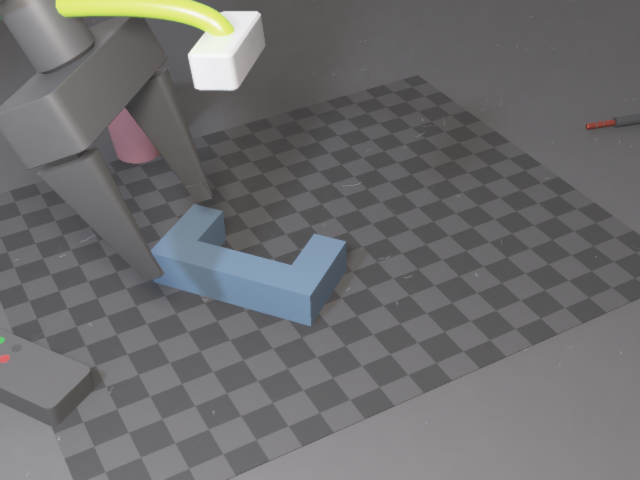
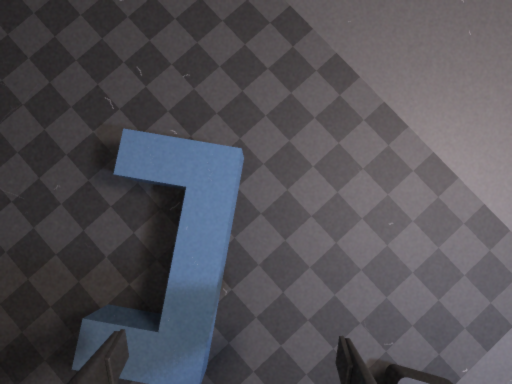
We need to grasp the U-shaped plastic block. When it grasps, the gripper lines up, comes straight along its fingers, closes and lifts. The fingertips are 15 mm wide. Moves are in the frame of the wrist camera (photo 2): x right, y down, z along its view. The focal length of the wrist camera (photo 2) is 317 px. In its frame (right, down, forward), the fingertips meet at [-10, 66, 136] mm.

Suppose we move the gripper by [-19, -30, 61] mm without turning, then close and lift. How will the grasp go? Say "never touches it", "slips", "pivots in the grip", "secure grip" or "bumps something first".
secure grip

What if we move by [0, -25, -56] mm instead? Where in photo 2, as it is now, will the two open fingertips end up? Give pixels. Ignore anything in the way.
[38, 349] and [393, 360]

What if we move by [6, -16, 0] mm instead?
[141, 305] and [351, 311]
